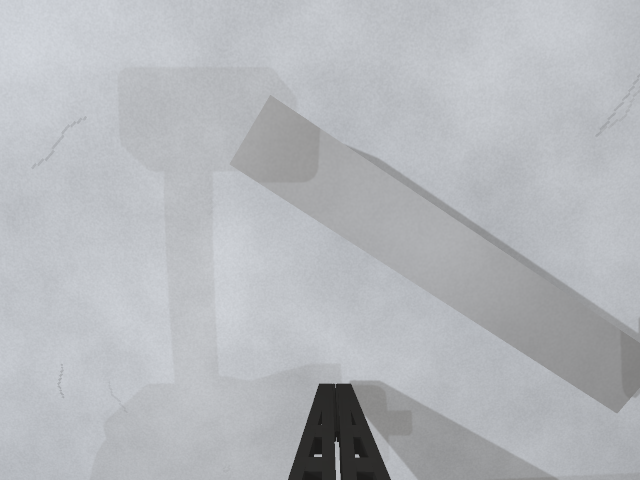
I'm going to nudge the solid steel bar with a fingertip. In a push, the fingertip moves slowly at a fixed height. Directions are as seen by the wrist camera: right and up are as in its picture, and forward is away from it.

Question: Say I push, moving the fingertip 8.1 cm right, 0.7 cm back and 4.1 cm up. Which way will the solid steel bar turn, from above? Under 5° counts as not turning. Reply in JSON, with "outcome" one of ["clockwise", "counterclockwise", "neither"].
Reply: {"outcome": "counterclockwise"}

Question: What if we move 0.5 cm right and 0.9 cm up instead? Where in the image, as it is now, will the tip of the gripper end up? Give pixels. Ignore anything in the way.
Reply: (351, 361)

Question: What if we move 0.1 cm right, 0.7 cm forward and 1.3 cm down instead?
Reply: (338, 417)

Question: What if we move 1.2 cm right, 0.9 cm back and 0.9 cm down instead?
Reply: (377, 433)
